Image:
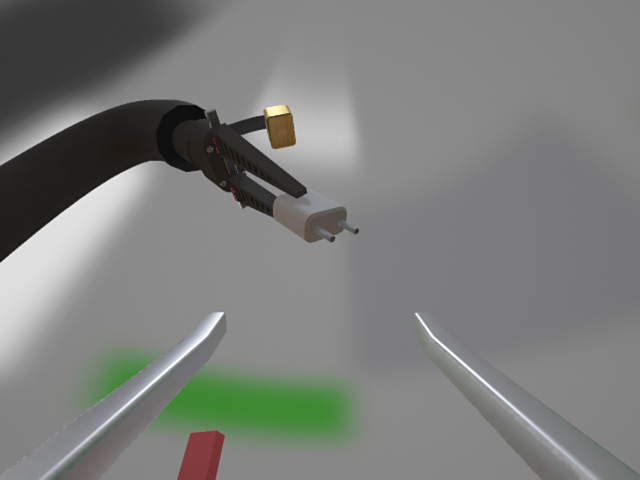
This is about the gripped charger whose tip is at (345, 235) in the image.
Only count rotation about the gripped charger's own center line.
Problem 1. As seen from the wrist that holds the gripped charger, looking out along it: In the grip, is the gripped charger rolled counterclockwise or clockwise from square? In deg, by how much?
counterclockwise, 17°
